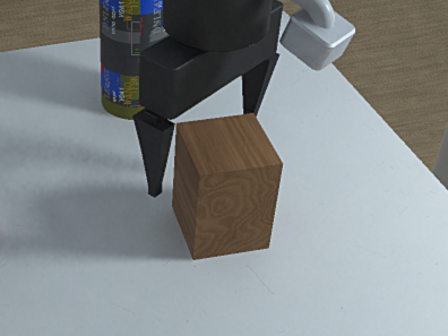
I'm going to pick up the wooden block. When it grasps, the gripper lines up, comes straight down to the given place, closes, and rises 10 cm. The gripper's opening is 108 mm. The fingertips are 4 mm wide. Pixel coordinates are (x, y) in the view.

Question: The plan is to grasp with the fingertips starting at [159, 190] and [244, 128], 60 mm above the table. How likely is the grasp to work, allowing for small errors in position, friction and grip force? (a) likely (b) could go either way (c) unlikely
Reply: c
